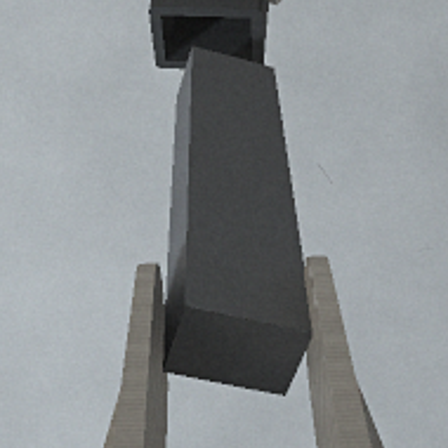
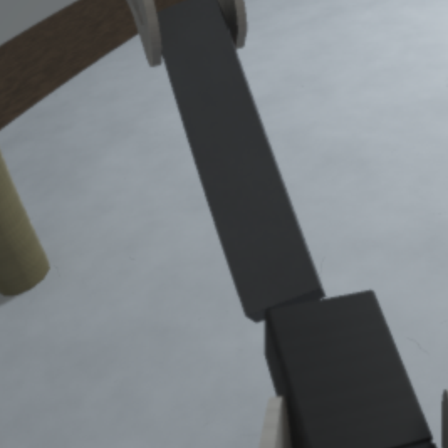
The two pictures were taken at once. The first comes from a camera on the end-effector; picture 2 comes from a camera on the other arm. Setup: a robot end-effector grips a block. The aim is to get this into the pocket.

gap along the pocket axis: 6.9 mm
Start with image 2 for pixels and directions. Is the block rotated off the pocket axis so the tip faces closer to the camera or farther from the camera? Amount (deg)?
farther, 22°
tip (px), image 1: (225, 82)
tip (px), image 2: (287, 306)
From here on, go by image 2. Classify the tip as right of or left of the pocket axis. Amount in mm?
left, 4.2 mm
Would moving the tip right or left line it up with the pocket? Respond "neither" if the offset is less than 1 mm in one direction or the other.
right
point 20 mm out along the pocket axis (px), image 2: (288, 238)
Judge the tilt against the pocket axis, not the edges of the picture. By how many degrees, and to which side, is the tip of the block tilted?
2° to the right
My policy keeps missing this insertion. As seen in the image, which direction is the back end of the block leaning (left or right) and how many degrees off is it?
Left, 2 degrees
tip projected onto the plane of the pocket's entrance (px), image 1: (228, 53)
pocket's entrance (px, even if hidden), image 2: (317, 323)
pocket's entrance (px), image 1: (207, 39)
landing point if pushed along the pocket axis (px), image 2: (297, 337)
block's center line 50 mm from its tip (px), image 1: (232, 256)
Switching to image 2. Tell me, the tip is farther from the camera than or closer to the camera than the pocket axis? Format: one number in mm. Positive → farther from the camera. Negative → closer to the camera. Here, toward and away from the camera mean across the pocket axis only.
2.3
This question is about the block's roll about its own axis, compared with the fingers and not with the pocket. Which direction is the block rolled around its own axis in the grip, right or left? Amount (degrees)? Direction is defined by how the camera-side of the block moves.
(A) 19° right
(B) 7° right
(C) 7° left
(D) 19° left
D
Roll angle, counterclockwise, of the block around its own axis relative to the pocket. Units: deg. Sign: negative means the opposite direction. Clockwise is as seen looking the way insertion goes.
-18
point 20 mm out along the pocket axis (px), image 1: (194, 127)
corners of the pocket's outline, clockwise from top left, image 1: (160, 15), (251, 17), (252, 63), (165, 60)
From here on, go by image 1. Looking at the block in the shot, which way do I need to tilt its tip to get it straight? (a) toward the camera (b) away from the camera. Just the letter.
a
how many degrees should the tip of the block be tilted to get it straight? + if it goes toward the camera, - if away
+21°
